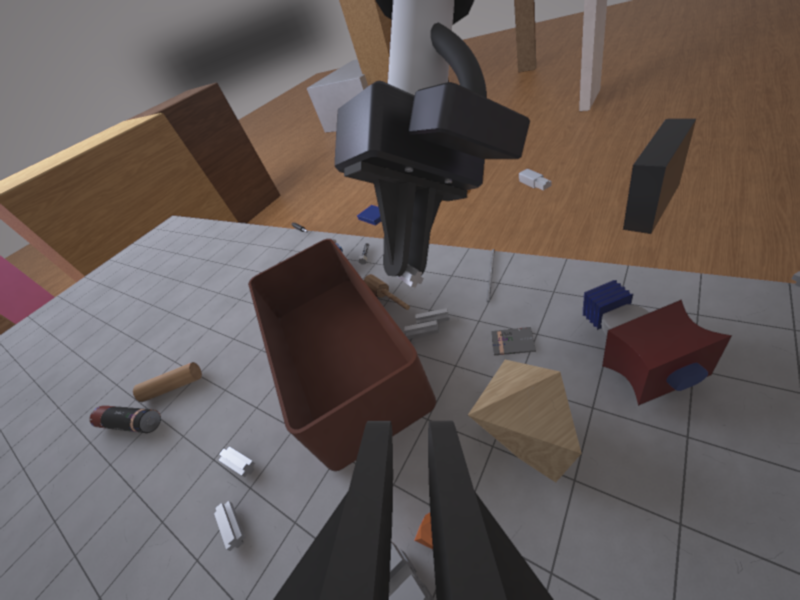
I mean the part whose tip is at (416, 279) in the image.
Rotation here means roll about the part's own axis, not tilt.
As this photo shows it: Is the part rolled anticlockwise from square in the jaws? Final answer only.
No
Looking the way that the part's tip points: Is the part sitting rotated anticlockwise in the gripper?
Yes
